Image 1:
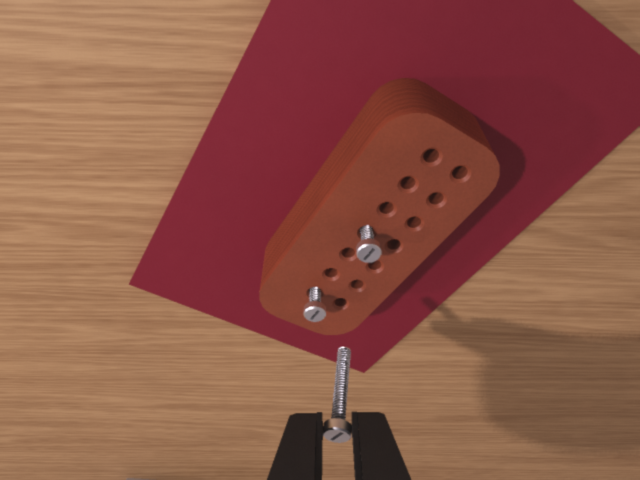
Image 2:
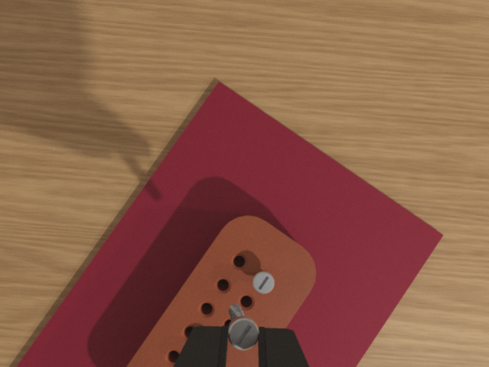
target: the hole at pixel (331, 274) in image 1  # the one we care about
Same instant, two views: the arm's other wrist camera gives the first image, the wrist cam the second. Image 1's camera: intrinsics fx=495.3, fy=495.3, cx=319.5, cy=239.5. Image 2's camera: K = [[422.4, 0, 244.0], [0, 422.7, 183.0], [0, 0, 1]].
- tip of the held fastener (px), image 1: (344, 350)
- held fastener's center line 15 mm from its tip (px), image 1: (340, 394)
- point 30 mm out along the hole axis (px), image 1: (332, 345)
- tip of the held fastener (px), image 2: (234, 310)
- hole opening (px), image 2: (246, 302)
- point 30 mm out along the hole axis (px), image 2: (246, 323)
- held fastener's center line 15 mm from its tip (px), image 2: (239, 322)
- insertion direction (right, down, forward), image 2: [0.01, 0.06, 1.00]
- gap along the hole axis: 29.2 mm
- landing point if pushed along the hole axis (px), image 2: (237, 291)
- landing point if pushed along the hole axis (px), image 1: (341, 281)

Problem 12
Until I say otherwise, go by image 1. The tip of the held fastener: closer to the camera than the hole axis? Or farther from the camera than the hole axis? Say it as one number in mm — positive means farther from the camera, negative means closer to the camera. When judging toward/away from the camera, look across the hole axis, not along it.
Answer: 3.7

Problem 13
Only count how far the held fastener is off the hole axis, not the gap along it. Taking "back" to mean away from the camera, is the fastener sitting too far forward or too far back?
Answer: too far back

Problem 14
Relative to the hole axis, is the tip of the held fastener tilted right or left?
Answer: right

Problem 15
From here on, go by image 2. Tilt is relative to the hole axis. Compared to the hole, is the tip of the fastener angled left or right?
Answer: Left.
